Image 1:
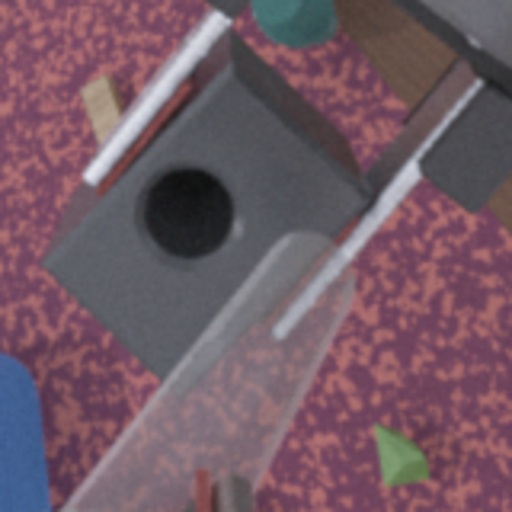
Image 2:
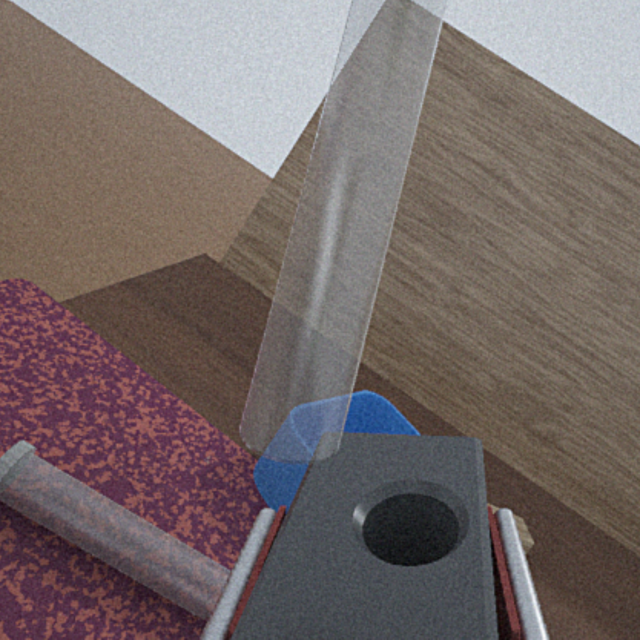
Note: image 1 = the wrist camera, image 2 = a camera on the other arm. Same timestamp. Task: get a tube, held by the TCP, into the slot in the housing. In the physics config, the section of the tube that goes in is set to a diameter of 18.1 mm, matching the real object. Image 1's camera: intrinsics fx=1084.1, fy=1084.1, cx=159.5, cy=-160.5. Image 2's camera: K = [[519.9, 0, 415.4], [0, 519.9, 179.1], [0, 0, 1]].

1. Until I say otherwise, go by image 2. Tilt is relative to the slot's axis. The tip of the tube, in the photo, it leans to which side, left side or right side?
left
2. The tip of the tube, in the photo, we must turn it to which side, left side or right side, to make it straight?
right
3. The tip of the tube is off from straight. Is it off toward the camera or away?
toward
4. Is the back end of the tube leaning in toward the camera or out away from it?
away
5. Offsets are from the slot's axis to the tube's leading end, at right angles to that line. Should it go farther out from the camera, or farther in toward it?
Farther out from the camera, 9.6 mm.
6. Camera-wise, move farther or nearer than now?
Farther
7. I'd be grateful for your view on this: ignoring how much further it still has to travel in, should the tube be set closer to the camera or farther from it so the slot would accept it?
farther
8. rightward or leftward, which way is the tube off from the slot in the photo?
leftward
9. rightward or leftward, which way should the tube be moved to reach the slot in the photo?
rightward
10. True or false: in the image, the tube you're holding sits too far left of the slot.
True
